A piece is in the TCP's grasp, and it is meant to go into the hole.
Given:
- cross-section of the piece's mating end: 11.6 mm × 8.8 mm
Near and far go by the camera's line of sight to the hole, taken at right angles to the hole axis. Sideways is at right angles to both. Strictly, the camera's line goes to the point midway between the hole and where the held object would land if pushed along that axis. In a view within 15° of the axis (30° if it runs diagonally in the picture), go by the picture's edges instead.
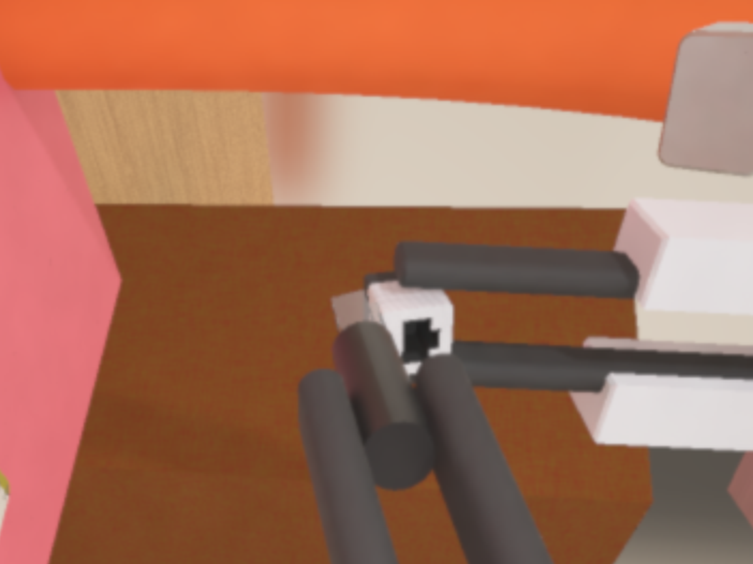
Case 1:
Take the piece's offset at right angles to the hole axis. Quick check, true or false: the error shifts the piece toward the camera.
True
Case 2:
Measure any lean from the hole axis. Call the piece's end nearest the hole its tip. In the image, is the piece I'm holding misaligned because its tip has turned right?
Yes
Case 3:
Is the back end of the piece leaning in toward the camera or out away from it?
toward
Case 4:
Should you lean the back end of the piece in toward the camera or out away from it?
away
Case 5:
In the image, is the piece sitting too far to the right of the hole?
No
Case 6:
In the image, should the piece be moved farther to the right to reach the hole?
Yes
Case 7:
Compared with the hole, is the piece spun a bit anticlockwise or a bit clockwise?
anticlockwise
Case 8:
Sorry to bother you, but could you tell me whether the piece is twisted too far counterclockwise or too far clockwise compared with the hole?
Counterclockwise
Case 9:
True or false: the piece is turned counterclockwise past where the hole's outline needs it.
True
